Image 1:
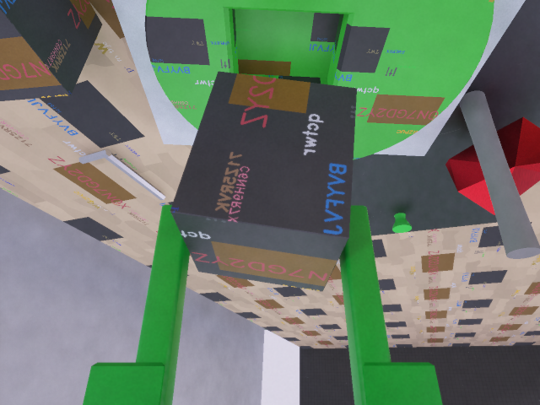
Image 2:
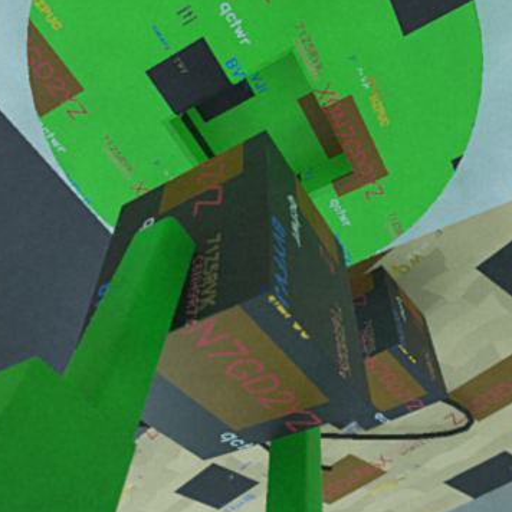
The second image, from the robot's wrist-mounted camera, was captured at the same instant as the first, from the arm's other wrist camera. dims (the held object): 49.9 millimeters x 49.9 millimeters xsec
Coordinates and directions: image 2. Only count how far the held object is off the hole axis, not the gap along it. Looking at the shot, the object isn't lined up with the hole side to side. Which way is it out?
Left
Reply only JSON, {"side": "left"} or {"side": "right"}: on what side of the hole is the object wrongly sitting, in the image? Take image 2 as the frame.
{"side": "left"}
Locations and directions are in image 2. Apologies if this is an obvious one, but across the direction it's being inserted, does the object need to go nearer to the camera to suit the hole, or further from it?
nearer
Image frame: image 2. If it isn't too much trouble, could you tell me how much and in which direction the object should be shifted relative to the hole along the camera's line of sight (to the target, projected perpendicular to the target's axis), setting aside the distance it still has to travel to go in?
4.6 mm toward the camera
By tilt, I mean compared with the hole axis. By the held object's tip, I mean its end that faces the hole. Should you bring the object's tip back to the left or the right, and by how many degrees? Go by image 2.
The right, 4°
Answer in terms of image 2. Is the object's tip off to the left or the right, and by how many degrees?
The left, 4°
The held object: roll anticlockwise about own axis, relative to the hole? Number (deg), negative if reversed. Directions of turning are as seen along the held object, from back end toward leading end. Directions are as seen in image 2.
+1
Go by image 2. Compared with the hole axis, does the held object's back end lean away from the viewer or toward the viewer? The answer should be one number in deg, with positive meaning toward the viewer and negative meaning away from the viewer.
-6
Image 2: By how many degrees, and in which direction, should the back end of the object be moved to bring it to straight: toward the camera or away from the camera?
6°, toward the camera
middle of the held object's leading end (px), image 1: (283, 127)
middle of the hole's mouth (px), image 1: (285, 64)
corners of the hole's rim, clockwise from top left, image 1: (228, 11), (349, 16), (328, 105), (235, 101)
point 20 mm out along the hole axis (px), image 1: (284, 92)
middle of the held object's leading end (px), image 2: (237, 226)
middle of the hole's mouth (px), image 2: (264, 149)
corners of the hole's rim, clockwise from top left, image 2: (167, 123), (292, 53), (355, 174), (241, 226)
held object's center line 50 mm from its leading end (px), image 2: (231, 360)
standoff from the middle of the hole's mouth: 0.0478 m
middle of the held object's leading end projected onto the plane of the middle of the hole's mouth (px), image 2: (248, 158)
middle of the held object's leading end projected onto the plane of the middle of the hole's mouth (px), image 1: (285, 52)
